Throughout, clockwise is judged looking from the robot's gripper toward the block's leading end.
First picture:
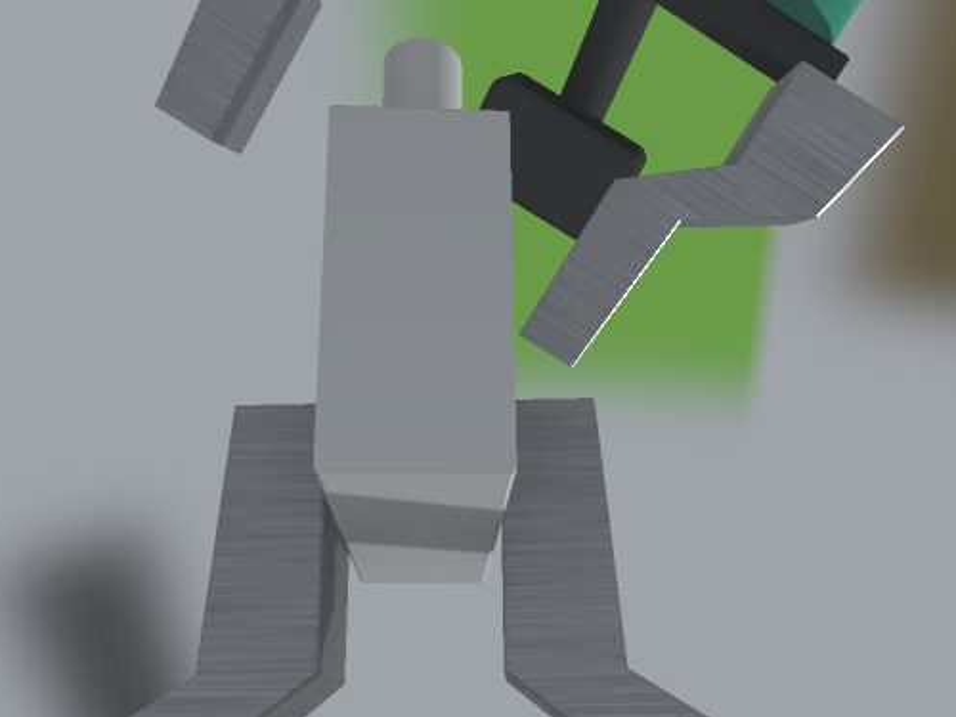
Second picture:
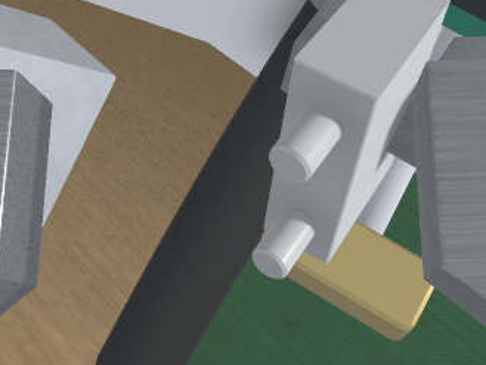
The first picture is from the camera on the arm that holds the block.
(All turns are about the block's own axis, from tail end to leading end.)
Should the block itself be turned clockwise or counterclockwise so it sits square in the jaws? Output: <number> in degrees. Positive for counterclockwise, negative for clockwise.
5
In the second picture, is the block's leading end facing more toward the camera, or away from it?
toward
